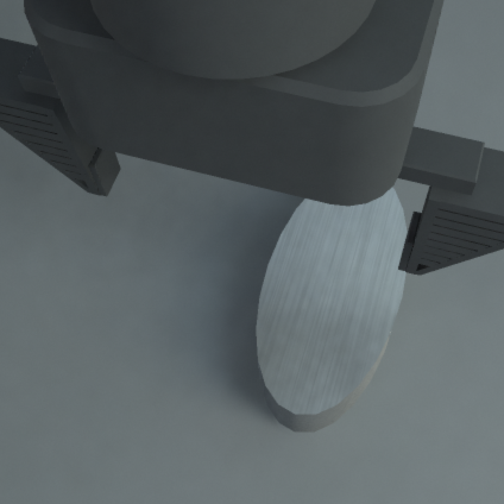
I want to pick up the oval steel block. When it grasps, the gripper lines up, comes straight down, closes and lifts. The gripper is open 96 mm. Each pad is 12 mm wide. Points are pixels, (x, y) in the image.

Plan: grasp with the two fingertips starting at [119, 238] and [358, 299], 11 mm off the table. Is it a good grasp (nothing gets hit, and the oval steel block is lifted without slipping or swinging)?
No.
